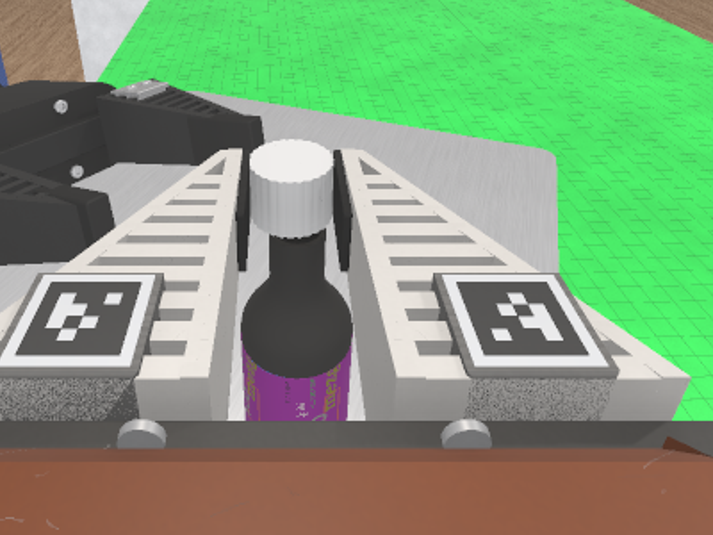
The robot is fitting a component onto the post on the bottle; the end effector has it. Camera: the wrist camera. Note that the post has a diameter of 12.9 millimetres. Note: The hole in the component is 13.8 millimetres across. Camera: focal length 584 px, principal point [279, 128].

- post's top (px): [297, 228]
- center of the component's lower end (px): [291, 212]
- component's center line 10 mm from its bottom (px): [291, 174]
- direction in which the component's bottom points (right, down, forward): [0.02, 0.89, 0.46]
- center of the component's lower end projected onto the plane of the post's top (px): [291, 231]
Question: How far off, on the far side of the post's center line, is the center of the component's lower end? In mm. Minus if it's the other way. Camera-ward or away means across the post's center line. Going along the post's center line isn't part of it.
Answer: -1
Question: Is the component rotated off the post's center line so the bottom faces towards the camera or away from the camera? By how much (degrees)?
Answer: 0°
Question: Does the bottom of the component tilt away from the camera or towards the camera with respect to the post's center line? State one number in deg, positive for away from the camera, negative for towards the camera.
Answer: 0
